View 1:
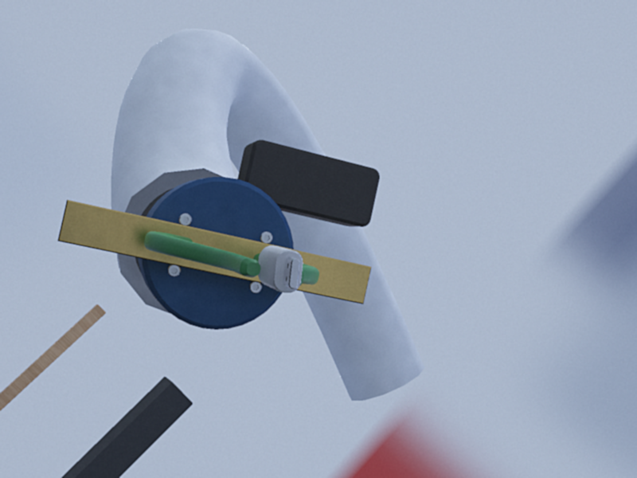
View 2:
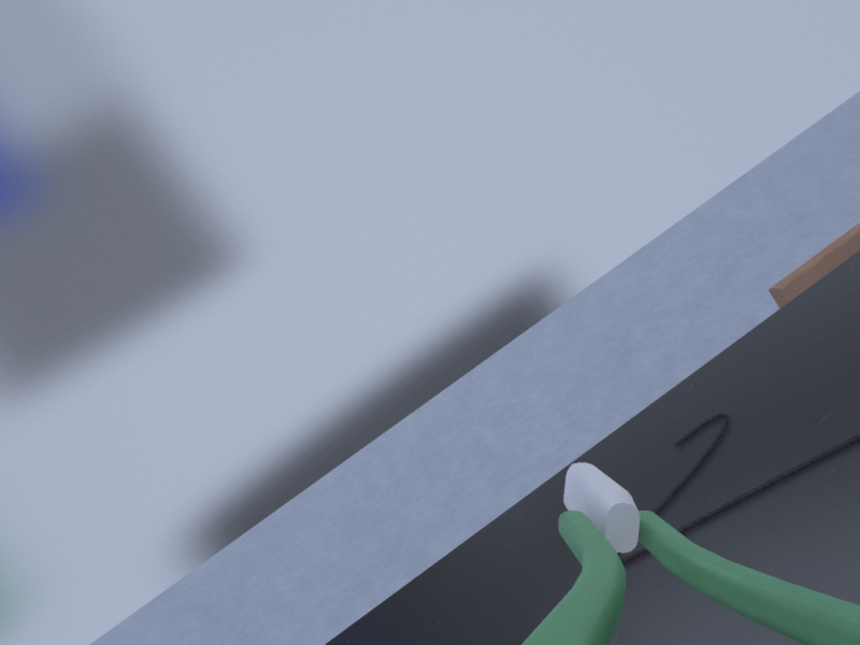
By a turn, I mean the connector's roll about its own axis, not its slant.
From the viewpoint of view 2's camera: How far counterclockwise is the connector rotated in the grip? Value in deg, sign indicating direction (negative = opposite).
-6
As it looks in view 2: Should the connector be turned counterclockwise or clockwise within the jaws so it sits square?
counterclockwise
